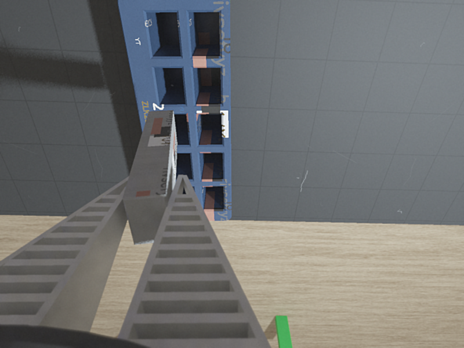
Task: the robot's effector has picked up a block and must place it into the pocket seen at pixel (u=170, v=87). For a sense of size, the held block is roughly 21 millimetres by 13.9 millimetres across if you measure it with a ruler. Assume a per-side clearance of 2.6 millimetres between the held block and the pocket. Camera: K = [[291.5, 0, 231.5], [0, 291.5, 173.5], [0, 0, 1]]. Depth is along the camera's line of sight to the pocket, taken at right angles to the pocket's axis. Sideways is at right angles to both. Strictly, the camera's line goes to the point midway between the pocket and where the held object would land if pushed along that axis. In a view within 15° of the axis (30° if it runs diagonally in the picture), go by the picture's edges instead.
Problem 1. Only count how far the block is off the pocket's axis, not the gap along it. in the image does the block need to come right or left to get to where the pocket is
left
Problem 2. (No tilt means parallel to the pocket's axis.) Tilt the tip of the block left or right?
Right
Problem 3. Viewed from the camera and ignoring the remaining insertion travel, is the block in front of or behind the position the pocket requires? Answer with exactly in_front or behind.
behind
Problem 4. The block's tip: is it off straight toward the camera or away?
Away, by 6°.
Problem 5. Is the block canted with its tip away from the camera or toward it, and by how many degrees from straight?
Tip away from the camera, 6°
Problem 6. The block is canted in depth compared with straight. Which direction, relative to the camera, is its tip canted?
Away from the camera
